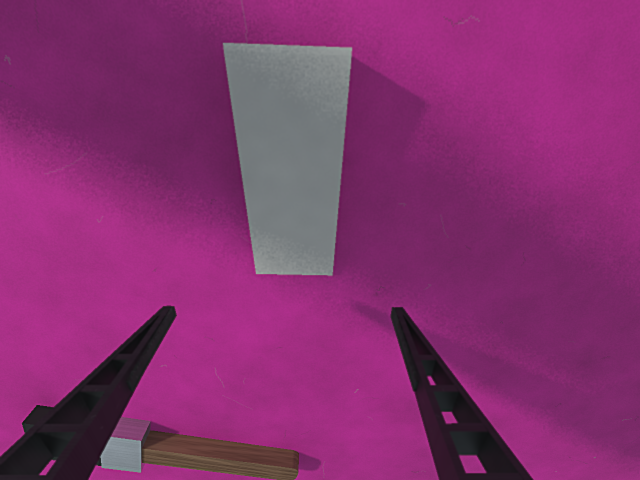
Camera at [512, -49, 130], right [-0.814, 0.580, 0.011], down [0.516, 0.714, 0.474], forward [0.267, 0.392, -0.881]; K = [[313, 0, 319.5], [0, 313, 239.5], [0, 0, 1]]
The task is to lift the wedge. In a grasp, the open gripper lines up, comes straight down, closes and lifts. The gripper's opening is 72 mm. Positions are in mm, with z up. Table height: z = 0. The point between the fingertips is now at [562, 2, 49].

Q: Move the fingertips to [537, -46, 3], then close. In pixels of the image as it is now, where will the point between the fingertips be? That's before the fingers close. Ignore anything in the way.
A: [267, 124]

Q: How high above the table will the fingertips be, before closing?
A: 3 mm

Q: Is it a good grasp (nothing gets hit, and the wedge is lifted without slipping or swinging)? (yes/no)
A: yes
